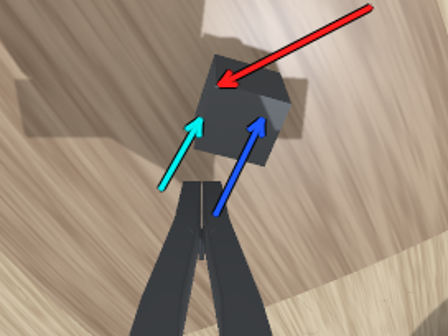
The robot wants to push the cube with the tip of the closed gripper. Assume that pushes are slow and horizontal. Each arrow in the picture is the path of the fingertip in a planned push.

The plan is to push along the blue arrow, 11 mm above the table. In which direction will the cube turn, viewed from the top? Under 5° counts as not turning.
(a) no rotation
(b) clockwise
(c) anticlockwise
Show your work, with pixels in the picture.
The push goes from (215, 214) to (261, 120).
In the picture, it goes mostly up.
The center of mass is at (239, 109).
The push's line passes right of the center of mass.
Pushing up, right of the center of mass, turns it counterclockwise.
Answer: c
